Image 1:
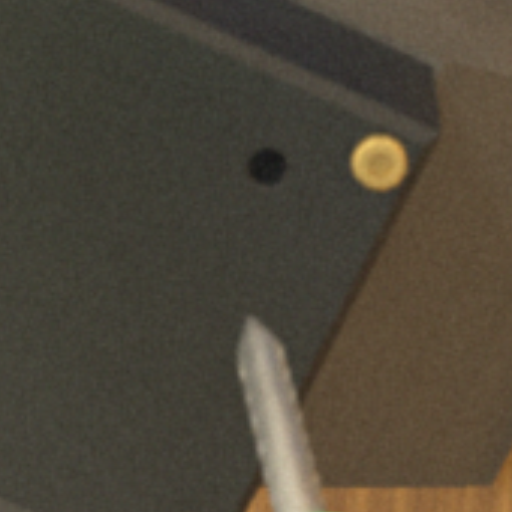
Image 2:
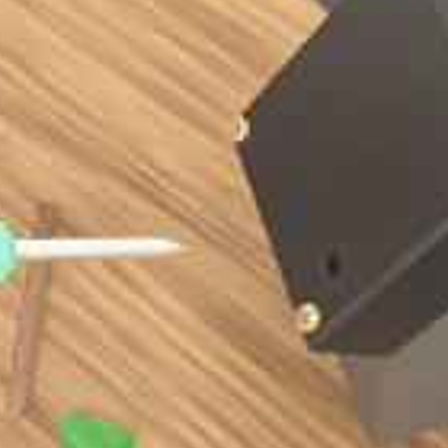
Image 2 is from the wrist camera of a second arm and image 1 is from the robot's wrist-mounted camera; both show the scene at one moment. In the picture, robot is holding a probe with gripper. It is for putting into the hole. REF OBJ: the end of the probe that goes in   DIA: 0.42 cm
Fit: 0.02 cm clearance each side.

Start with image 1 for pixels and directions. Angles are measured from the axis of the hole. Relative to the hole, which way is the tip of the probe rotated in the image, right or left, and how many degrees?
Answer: Left, 11 degrees
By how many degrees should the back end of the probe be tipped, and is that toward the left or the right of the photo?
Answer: 11°, toward the left.
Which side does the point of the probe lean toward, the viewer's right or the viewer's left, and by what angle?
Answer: The viewer's left, 11°
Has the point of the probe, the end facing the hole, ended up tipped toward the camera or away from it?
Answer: Toward the camera
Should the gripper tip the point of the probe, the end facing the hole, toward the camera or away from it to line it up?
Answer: Away from it
